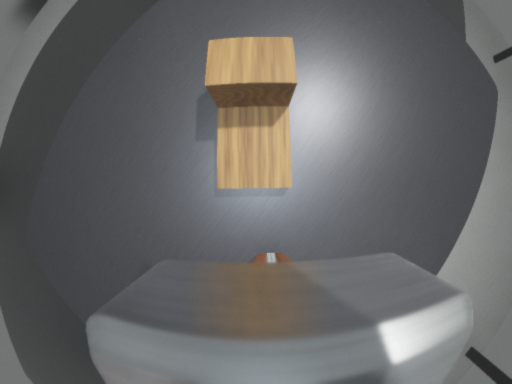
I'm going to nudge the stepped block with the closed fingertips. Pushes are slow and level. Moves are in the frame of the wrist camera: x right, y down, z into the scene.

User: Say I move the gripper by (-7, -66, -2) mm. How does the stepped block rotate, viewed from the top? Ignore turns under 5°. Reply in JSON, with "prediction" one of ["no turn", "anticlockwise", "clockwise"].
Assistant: {"prediction": "no turn"}
